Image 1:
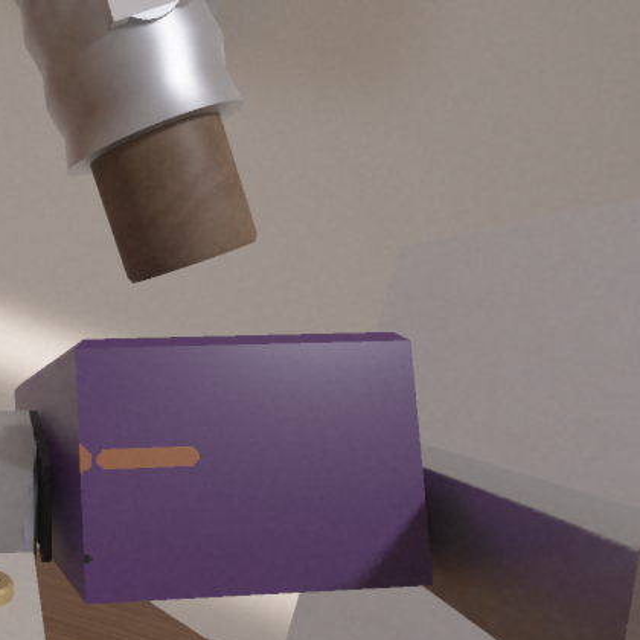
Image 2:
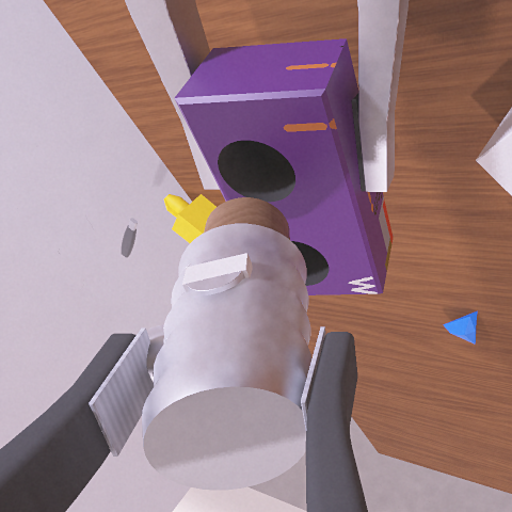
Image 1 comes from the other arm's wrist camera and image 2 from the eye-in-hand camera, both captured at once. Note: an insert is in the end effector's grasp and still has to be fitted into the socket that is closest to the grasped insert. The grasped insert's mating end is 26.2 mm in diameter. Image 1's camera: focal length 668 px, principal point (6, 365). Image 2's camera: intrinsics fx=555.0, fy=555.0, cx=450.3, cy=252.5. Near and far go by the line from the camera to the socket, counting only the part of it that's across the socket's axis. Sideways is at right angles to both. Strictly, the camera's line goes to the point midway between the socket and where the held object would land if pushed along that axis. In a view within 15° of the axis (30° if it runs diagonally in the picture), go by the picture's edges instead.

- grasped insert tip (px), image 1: (192, 262)
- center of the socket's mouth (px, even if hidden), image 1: (215, 355)
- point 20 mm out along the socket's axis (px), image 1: (209, 249)
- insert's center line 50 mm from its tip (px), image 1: (113, 17)
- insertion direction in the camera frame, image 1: [0.03, 1.00, -0.09]
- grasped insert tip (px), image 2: (248, 230)
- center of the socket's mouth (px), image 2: (257, 172)
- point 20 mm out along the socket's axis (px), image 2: (238, 210)
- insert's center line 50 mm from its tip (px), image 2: (240, 331)
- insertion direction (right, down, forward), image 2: [0.05, -0.71, 0.70]
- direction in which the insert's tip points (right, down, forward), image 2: [-0.25, -0.55, 0.80]
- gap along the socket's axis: 20 mm
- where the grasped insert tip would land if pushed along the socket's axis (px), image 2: (265, 192)
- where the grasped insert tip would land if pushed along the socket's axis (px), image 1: (198, 360)
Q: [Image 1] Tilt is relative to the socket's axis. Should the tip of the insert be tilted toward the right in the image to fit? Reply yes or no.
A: no
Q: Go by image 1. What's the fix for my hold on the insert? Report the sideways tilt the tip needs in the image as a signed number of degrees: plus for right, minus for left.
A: -14°
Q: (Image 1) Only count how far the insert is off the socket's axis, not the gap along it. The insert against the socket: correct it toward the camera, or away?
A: toward the camera
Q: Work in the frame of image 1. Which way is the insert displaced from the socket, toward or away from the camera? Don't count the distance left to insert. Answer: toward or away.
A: away
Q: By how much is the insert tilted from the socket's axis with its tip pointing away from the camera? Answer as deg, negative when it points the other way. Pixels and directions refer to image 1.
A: +15
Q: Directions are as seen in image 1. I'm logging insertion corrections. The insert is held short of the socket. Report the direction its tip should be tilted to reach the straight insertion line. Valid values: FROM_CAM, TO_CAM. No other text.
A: TO_CAM
